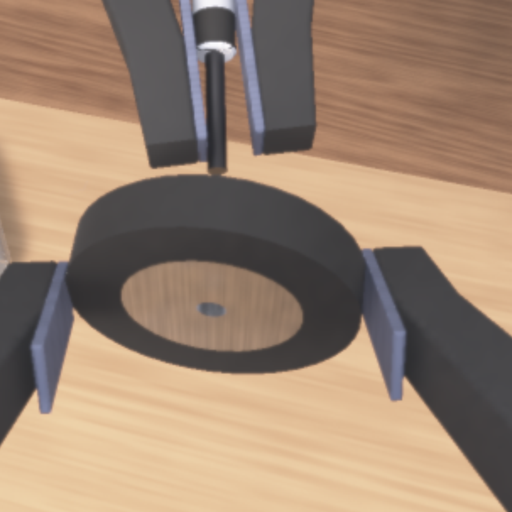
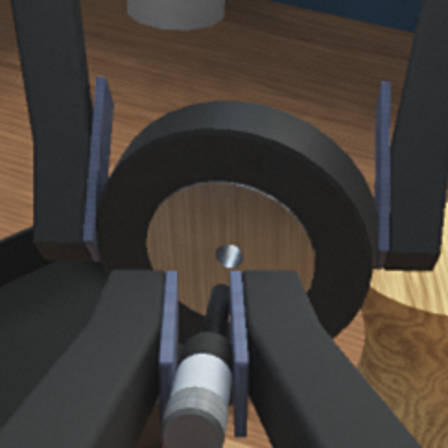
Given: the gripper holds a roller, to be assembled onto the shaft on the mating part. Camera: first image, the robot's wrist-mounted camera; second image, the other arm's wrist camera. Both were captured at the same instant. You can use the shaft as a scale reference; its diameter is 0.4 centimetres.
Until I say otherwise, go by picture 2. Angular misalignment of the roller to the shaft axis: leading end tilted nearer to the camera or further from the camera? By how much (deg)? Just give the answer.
further, 16.3°
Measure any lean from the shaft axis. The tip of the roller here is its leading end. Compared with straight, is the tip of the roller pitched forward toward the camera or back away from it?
The tip is pitched back away from the camera.
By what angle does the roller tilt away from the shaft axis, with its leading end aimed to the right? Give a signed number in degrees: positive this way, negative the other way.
-6.0
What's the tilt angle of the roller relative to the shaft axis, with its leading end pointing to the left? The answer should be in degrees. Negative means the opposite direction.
6.0
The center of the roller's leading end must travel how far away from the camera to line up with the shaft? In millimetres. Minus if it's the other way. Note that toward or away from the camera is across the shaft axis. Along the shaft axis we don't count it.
0.4
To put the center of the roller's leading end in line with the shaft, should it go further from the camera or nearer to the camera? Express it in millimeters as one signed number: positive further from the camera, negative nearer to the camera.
0.4
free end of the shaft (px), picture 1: (217, 171)
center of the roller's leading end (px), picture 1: (219, 258)
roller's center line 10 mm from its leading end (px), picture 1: (212, 304)
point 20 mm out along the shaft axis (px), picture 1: (219, 271)
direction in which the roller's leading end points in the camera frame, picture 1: [0.15, -0.88, 0.46]
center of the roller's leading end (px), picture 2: (229, 256)
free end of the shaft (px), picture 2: (221, 294)
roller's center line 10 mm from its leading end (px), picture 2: (240, 226)
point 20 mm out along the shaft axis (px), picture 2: (230, 253)
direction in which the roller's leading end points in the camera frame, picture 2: [-0.24, 0.62, -0.75]
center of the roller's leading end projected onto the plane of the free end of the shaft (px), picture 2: (221, 292)
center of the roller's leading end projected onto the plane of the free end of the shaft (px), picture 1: (217, 170)
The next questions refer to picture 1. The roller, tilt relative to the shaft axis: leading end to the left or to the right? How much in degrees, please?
right, 8.7°
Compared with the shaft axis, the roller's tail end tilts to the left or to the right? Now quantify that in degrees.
left, 8.7°
